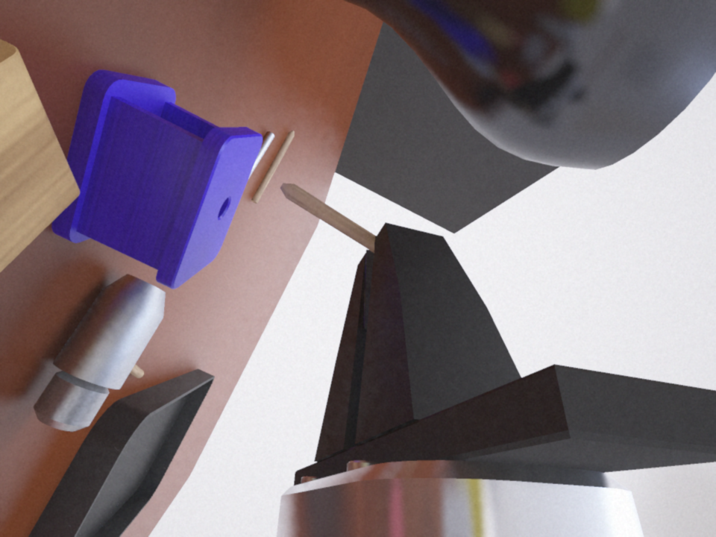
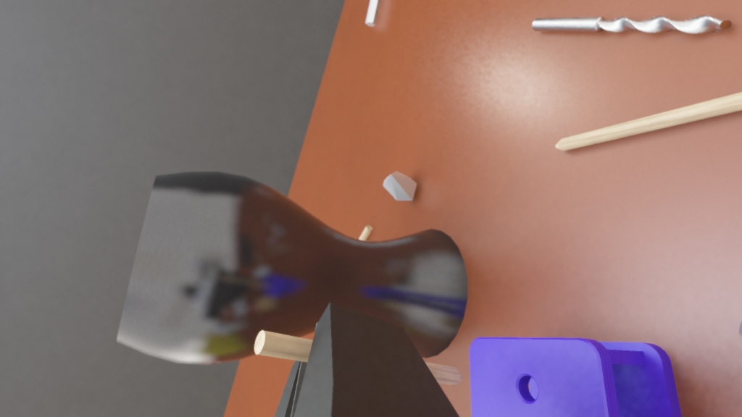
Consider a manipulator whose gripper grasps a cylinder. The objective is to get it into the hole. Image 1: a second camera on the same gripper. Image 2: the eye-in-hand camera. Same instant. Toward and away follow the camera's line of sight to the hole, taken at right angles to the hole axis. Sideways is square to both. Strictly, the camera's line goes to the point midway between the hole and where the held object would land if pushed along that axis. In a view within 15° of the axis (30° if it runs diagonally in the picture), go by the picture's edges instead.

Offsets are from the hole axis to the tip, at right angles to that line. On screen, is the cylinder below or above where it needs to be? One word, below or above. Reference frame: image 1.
above
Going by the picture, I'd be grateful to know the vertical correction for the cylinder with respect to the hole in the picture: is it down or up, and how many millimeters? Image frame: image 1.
Down, 11.1 mm
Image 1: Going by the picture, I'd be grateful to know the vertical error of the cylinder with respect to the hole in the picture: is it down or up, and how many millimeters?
Up, 11.1 mm
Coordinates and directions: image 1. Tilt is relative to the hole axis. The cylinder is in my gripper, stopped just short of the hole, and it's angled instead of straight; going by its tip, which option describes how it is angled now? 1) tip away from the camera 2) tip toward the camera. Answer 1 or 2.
2
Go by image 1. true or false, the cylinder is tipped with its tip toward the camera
true
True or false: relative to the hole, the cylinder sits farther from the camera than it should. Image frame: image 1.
False
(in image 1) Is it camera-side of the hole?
Yes.
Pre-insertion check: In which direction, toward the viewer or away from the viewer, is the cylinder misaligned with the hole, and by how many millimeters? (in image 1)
Toward the viewer, 1.8 mm
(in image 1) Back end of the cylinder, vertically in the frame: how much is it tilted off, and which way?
5°, down
